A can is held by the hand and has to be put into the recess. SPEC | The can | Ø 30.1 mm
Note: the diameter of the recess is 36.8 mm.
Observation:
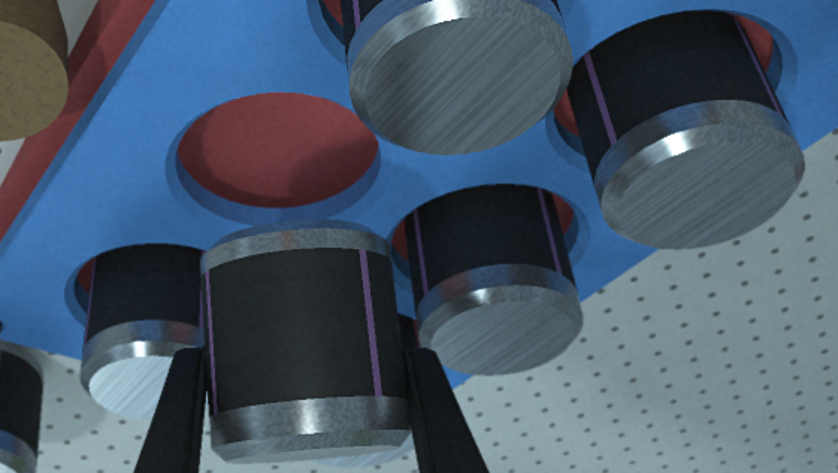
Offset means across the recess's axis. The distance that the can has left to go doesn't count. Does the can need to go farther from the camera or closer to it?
Farther from the camera, by 7 mm.
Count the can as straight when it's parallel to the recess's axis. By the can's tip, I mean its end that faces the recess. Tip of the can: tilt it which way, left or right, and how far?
3° to the right
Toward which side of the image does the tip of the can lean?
Left
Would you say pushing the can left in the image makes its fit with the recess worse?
No
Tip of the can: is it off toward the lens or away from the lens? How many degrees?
Toward the lens, 21°
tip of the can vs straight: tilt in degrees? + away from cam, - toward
-21°
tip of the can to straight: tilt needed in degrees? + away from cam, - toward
+21°
